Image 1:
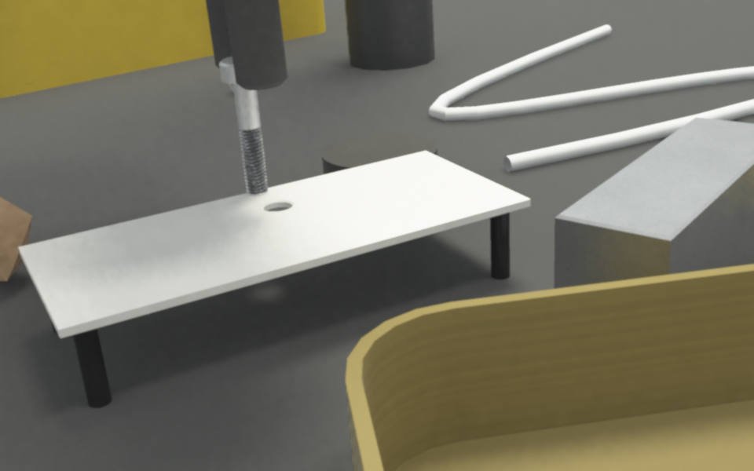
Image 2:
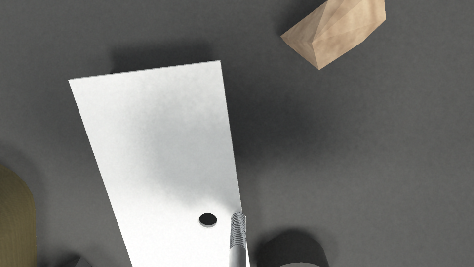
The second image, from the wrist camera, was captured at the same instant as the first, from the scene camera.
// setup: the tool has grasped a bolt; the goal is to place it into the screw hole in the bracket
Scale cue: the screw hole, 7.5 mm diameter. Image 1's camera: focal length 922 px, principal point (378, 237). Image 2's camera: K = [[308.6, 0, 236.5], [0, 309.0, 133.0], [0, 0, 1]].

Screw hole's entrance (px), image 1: (277, 205)
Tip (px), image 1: (257, 192)
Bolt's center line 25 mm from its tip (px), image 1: (246, 101)
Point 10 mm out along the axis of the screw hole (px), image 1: (273, 168)
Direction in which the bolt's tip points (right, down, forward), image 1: [0.06, 0.91, 0.41]
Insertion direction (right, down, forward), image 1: [0.07, 0.92, 0.39]
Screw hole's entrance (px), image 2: (207, 221)
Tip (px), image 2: (238, 217)
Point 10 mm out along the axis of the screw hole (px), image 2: (205, 238)
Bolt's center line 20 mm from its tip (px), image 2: (237, 255)
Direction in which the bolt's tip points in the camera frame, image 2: [0.02, -0.40, 0.92]
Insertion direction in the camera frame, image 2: [0.00, -0.40, 0.92]
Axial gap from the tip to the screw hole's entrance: 0 mm
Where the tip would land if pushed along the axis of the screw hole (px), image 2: (238, 216)
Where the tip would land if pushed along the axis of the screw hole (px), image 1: (257, 192)
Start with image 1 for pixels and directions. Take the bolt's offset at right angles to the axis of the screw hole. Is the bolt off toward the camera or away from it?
away
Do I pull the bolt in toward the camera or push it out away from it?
Pull it in toward the camera, 12 mm.
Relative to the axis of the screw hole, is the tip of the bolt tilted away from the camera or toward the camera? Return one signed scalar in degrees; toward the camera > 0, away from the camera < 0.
-1
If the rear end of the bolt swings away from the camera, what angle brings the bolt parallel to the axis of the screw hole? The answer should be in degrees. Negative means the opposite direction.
+1
